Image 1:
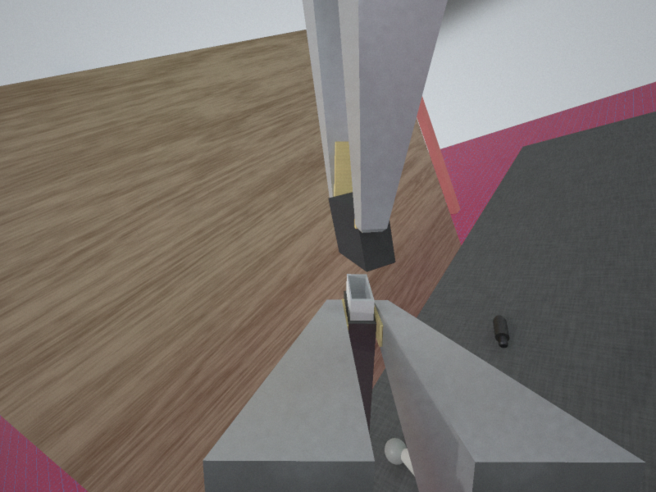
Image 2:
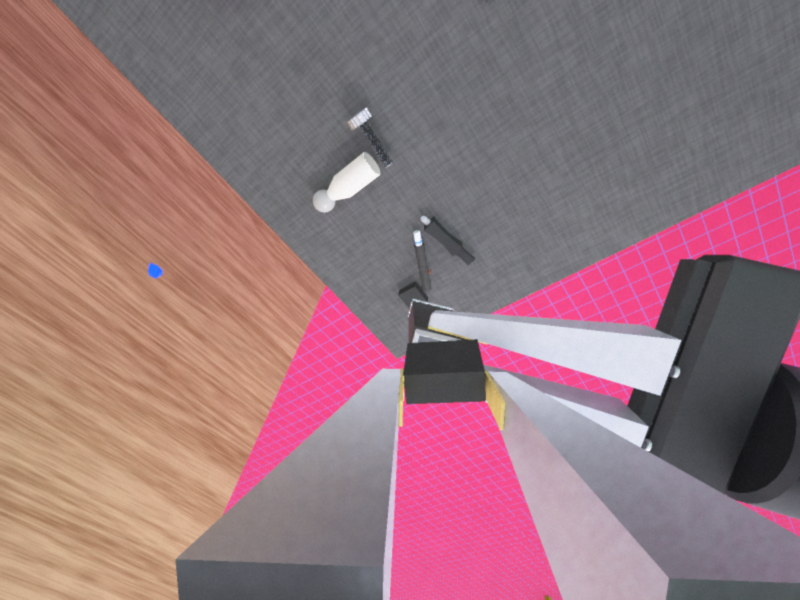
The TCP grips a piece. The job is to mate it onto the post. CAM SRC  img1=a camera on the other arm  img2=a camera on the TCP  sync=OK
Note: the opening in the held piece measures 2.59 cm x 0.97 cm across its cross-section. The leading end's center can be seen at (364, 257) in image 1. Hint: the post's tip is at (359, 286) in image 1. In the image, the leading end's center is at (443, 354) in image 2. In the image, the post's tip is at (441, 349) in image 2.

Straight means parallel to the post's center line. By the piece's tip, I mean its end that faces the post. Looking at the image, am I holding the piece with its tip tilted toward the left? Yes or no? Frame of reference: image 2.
No
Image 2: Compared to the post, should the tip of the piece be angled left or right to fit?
Left.
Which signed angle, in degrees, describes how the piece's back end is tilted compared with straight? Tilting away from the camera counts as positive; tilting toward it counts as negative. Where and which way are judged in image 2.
+10°
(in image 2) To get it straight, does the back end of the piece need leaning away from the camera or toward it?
Toward the camera
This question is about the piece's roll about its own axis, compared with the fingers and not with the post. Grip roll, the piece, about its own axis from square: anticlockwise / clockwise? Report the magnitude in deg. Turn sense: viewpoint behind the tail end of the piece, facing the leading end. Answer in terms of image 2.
7° anticlockwise
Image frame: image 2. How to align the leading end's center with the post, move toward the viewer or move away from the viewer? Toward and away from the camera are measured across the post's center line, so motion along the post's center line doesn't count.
Away
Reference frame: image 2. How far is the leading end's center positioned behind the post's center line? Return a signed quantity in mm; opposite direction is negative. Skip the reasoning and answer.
-2.0
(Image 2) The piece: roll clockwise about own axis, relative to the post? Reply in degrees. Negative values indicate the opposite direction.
-19
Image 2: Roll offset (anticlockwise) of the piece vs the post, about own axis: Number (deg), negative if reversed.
19
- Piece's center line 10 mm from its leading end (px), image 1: (360, 234)
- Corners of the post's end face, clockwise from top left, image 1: (346, 274), (366, 274), (374, 300), (350, 300)
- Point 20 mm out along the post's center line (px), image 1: (361, 241)
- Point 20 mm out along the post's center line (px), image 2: (445, 364)
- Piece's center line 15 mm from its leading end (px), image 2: (443, 373)
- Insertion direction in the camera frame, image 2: [0.02, -0.16, 0.99]
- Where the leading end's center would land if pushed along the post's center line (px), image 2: (440, 345)
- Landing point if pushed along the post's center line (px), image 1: (363, 285)
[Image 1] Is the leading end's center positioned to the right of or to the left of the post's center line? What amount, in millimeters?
1.7 mm right
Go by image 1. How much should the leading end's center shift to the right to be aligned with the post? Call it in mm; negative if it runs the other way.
-1.7
